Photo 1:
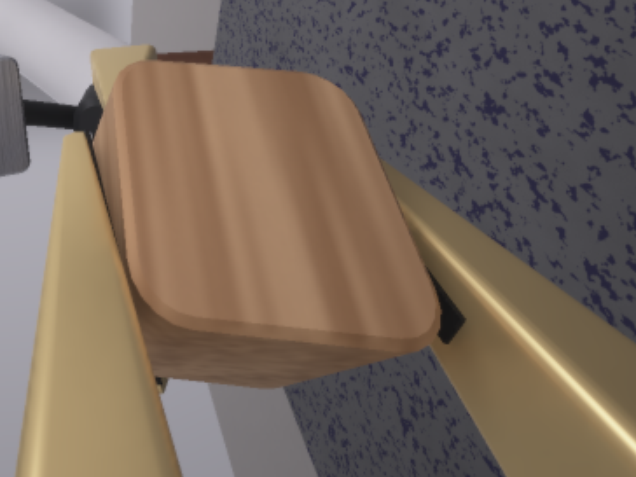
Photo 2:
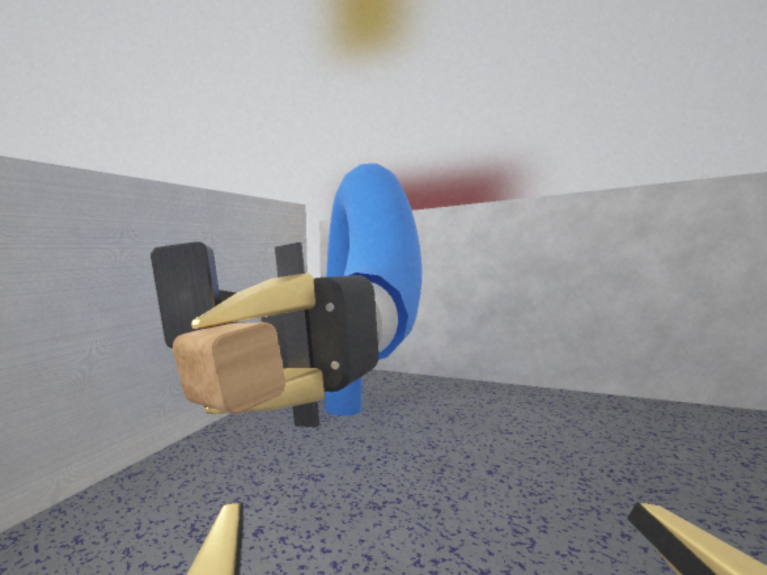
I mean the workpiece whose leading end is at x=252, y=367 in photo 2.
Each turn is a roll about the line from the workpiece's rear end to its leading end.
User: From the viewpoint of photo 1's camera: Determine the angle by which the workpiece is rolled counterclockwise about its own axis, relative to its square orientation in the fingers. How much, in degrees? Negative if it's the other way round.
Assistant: -5
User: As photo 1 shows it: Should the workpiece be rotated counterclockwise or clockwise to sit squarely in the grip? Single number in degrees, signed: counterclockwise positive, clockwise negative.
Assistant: 5
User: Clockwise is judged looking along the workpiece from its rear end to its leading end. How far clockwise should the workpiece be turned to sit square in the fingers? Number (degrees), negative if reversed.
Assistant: -5
